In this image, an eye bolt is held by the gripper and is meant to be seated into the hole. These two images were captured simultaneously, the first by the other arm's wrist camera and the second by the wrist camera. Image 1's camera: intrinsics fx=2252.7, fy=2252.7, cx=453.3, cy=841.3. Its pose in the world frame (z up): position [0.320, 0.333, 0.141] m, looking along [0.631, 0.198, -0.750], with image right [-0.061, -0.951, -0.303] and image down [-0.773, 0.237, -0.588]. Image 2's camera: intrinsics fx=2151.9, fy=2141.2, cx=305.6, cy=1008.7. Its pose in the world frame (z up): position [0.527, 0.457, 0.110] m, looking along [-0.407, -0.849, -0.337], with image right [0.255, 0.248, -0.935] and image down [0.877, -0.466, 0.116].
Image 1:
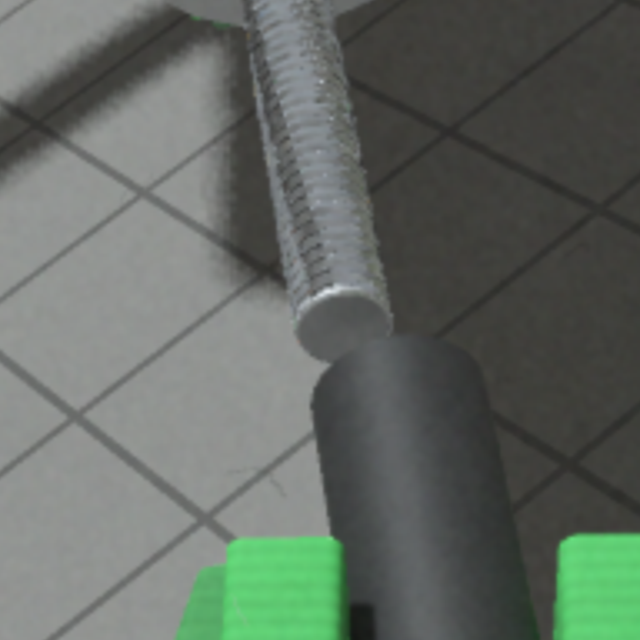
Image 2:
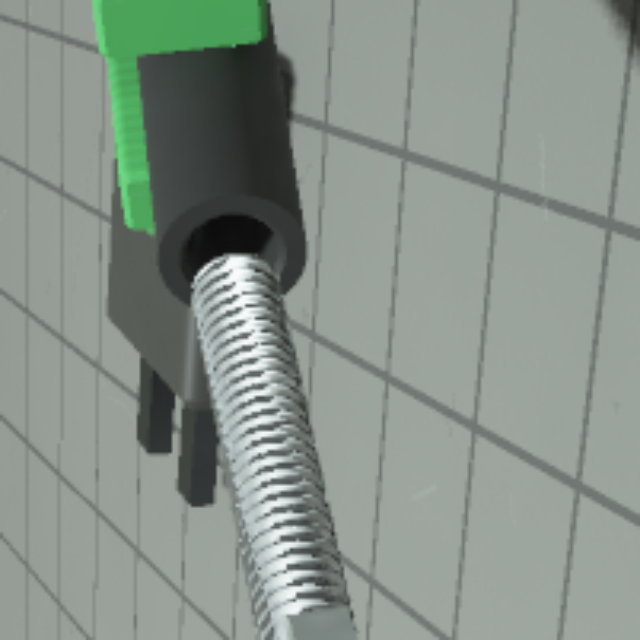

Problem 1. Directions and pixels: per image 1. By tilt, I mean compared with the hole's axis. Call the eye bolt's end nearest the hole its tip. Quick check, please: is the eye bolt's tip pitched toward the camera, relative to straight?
Yes
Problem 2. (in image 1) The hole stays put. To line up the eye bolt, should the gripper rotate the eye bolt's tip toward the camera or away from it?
Rotate the tip 3° away from the camera.
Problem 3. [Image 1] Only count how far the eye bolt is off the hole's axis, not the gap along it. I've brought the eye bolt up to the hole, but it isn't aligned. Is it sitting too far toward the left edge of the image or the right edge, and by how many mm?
The left edge, 2.4 mm
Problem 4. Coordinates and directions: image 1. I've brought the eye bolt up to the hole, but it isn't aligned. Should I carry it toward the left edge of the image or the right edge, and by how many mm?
The right edge, 2.4 mm
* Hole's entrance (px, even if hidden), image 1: (398, 398)
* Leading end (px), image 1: (344, 329)
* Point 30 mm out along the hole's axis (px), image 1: (334, 48)
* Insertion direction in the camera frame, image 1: [0.15, 0.85, -0.50]
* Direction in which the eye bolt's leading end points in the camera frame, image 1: [0.15, 0.82, -0.55]
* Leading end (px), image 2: (235, 286)
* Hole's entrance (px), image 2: (232, 256)
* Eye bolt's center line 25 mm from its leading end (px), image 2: (294, 573)
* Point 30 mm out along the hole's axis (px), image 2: (276, 595)
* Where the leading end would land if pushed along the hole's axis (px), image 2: (227, 228)
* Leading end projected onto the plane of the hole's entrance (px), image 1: (356, 401)
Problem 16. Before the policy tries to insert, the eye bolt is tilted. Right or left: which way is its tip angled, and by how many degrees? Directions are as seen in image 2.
Left, 3 degrees
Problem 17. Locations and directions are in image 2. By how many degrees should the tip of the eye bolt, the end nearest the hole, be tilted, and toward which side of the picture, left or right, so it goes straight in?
3° to the right
